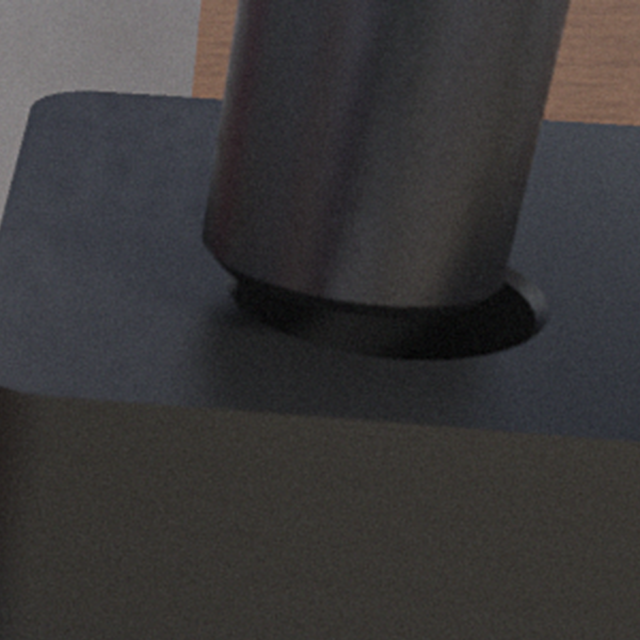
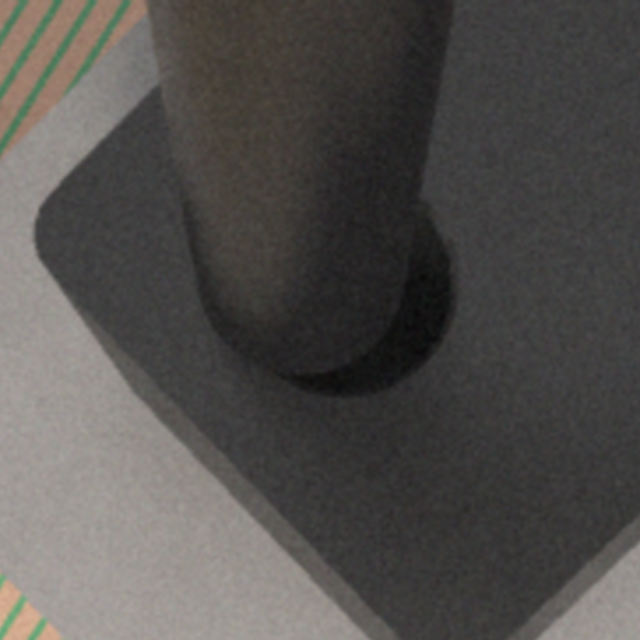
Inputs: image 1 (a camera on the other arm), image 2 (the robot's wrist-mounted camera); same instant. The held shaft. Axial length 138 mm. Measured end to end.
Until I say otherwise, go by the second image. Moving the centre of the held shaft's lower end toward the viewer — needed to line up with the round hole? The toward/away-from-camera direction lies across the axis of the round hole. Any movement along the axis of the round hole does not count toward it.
Yes
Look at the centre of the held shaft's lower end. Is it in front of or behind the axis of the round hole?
Behind
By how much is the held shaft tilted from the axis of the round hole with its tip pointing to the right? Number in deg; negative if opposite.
-6
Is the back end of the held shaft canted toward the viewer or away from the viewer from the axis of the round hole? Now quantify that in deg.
0°
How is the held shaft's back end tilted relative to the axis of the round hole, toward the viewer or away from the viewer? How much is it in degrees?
0°
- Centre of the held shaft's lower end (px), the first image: (348, 271)
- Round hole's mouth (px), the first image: (385, 291)
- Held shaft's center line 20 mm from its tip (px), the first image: (385, 79)
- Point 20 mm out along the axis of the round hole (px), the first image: (416, 110)
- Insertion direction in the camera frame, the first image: [-0.03, 0.83, 0.56]
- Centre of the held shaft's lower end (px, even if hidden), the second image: (300, 274)
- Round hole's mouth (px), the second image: (346, 284)
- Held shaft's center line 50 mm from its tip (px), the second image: (300, 106)
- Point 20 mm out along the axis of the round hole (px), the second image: (337, 232)
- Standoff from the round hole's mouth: 4 mm
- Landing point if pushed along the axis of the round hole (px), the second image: (302, 284)
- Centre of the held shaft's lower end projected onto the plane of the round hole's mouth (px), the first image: (343, 305)
